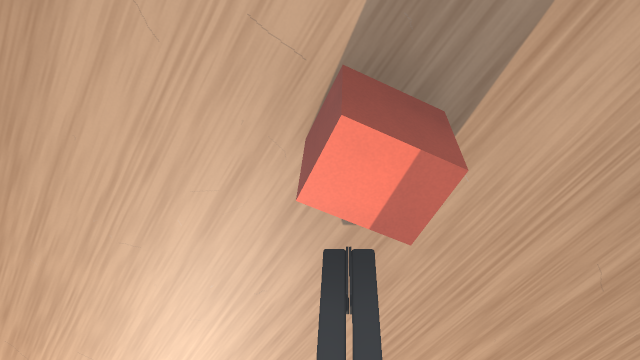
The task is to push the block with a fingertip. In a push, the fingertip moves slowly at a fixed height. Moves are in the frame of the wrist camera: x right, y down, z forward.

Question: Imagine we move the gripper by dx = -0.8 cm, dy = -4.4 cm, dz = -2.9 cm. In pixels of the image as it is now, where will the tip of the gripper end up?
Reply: (328, 124)

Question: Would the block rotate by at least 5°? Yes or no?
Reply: Yes

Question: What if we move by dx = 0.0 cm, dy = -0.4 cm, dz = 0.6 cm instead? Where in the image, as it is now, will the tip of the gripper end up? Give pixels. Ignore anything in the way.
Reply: (347, 243)

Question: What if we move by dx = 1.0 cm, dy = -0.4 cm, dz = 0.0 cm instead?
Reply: (376, 244)

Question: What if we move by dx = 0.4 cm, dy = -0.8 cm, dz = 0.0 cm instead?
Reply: (360, 233)
